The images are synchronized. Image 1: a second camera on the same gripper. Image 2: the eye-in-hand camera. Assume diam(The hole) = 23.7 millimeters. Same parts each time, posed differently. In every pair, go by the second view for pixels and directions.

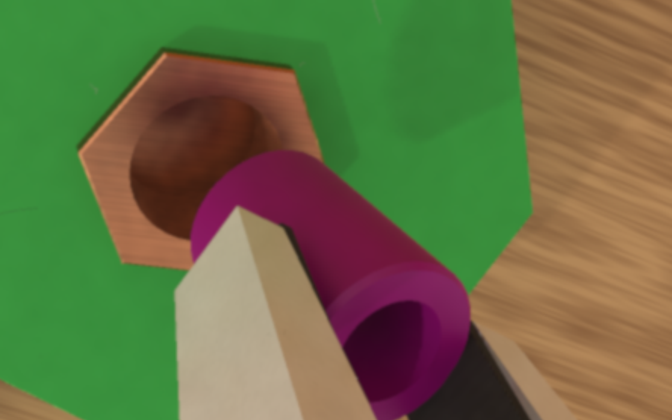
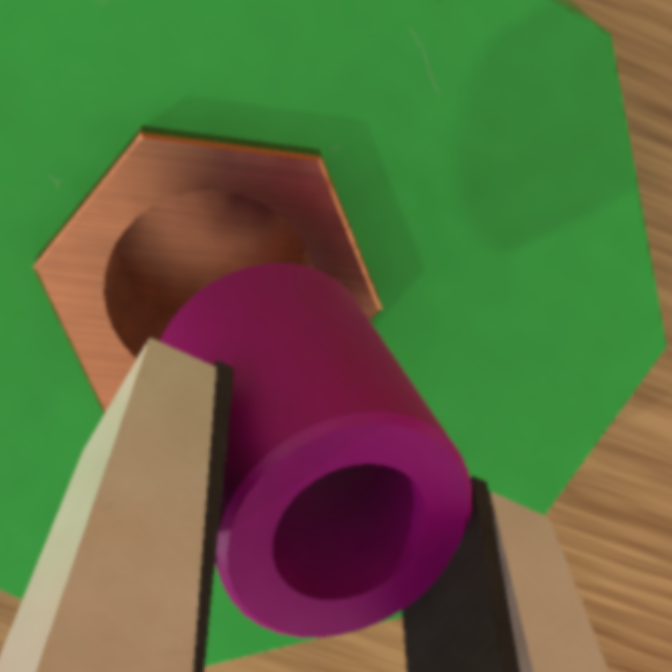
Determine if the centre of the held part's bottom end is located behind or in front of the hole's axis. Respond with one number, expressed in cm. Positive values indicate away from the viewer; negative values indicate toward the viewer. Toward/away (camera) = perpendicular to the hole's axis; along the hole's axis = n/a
+0.29
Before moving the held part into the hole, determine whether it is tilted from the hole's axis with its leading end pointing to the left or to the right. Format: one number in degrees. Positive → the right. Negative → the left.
-14
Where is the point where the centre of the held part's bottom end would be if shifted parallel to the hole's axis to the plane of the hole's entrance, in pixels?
(260, 312)

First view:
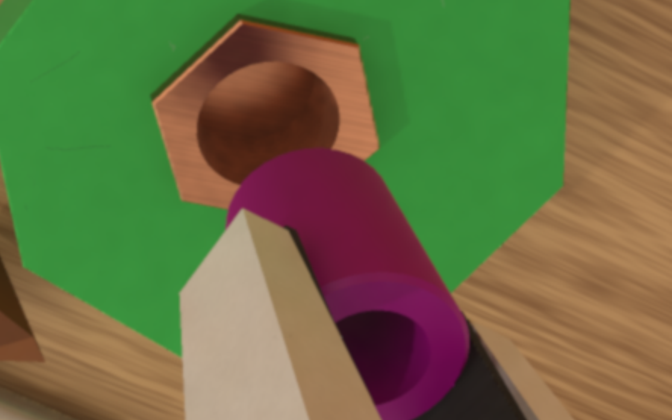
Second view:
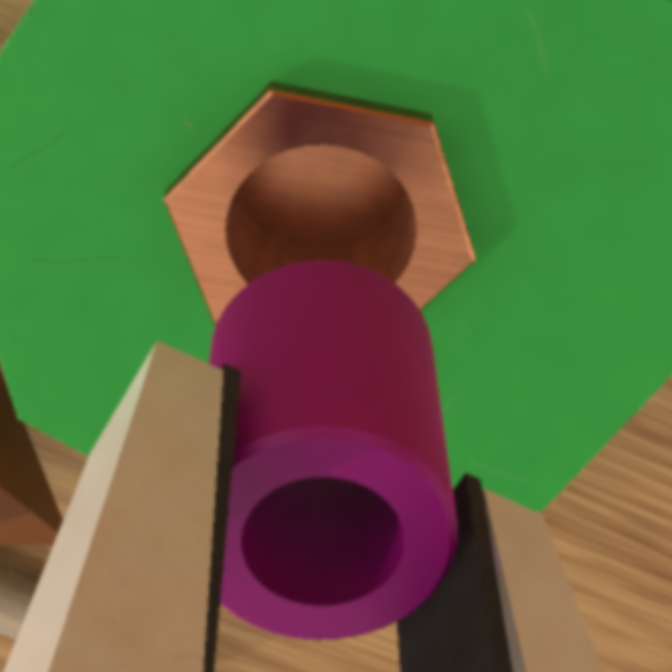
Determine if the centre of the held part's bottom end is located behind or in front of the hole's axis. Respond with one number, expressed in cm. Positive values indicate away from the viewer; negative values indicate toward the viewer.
0.00
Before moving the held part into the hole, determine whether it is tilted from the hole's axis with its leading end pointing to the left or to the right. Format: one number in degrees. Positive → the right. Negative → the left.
0
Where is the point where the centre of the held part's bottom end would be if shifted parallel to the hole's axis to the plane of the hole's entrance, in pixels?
(321, 232)

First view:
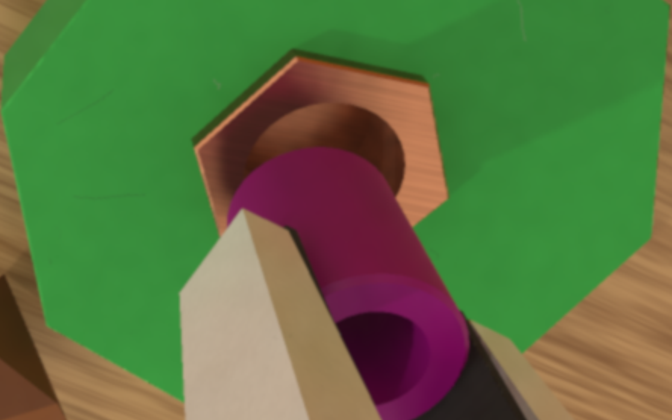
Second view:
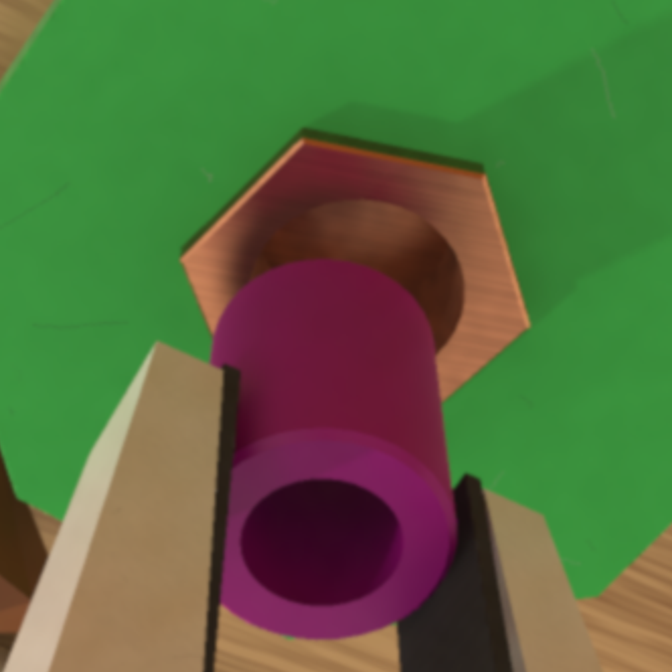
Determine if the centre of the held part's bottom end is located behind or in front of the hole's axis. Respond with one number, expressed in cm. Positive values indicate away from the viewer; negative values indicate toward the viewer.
+0.24
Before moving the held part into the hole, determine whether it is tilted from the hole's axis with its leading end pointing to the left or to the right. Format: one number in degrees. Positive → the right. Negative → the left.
0
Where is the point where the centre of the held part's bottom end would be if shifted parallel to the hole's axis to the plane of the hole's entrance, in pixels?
(322, 315)

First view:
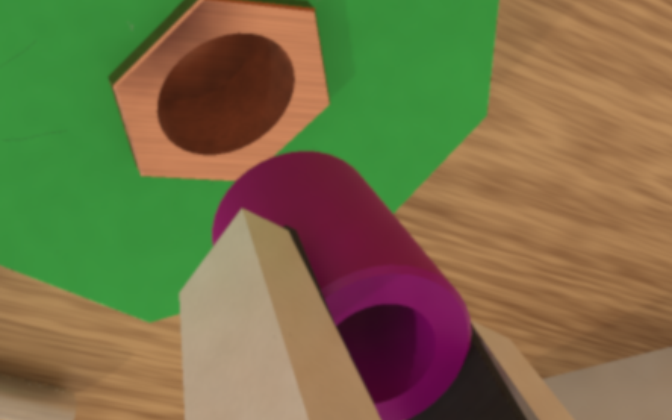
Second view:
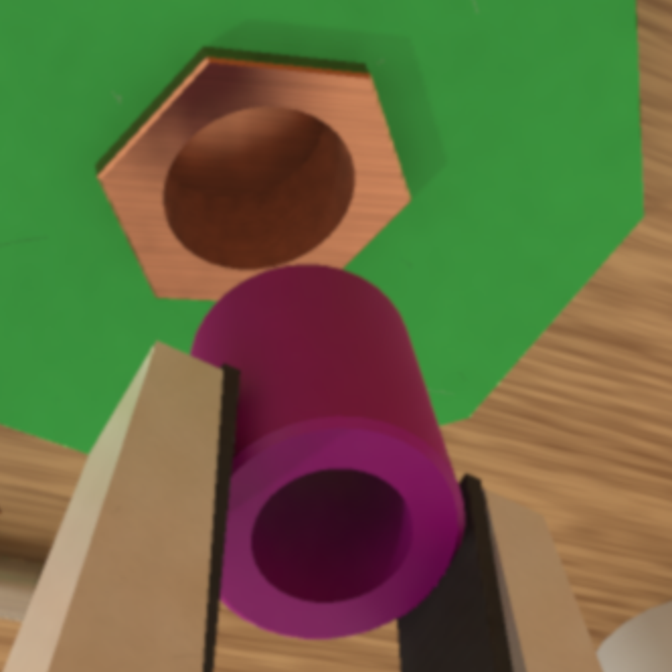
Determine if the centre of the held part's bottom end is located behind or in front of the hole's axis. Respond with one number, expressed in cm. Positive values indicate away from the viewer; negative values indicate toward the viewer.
+0.28
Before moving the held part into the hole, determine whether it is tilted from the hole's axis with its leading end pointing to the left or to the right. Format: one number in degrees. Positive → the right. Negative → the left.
+4
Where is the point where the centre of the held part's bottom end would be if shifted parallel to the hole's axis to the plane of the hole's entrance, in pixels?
(254, 212)

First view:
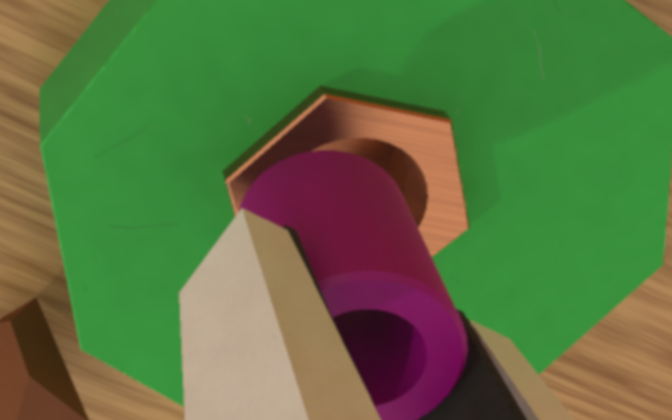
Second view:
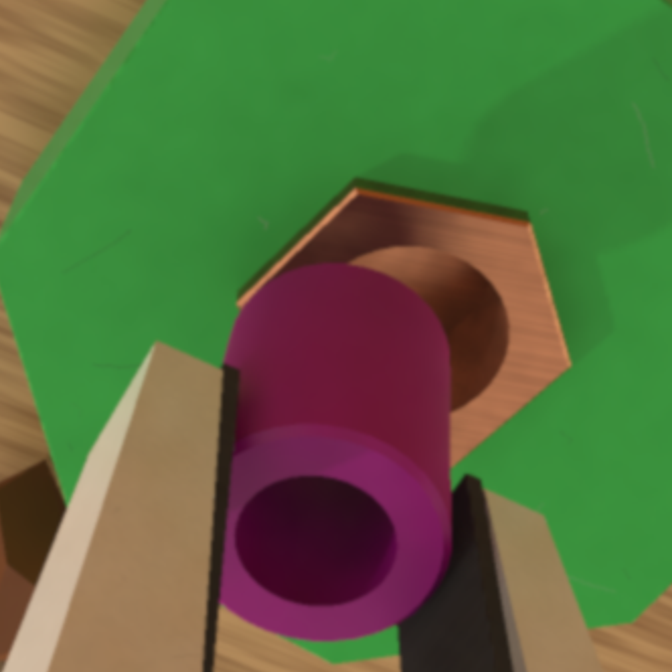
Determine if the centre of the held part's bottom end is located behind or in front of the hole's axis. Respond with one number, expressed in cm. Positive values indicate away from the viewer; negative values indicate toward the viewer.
-0.51
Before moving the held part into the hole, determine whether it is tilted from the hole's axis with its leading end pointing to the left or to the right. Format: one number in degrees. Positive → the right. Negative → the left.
+5
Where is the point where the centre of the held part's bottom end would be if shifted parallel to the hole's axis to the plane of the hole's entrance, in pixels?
(337, 303)

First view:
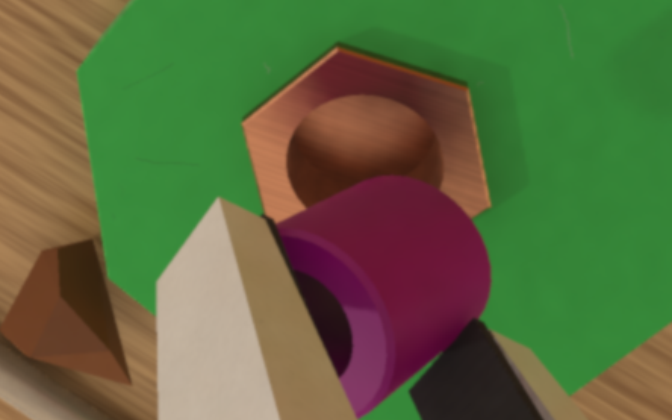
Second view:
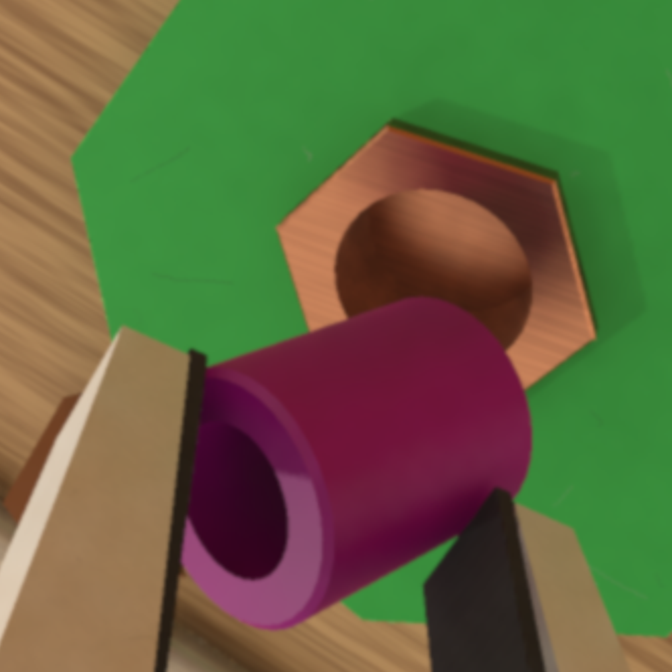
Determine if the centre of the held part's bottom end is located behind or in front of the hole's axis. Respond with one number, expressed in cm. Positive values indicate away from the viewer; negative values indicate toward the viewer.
+0.10
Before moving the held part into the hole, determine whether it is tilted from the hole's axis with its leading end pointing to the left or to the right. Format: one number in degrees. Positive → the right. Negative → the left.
+29
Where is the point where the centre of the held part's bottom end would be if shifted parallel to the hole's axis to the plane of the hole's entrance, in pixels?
(477, 312)
